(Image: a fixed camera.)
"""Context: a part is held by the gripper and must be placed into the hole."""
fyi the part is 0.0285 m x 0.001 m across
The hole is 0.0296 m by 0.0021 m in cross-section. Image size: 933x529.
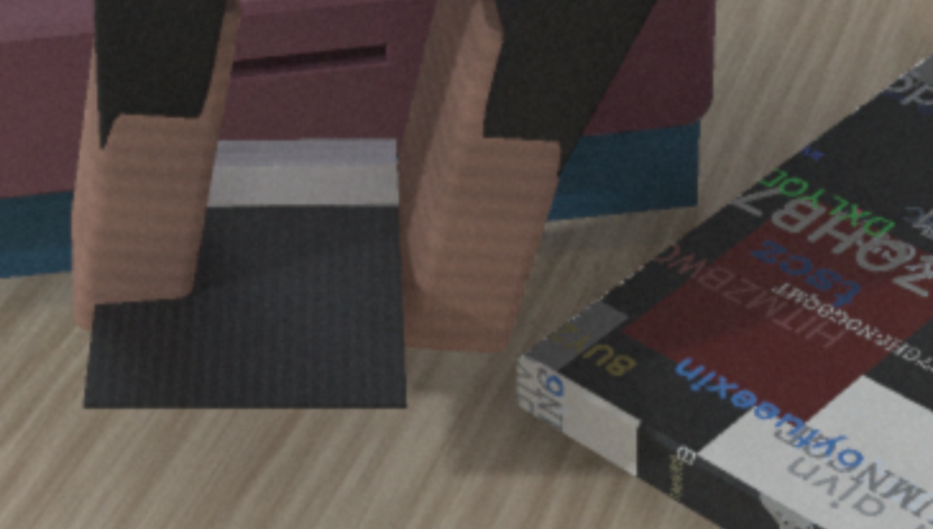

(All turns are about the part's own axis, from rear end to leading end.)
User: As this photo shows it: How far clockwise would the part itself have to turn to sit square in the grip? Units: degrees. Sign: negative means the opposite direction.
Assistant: 10
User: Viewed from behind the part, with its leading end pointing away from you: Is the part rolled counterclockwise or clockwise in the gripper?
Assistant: counterclockwise
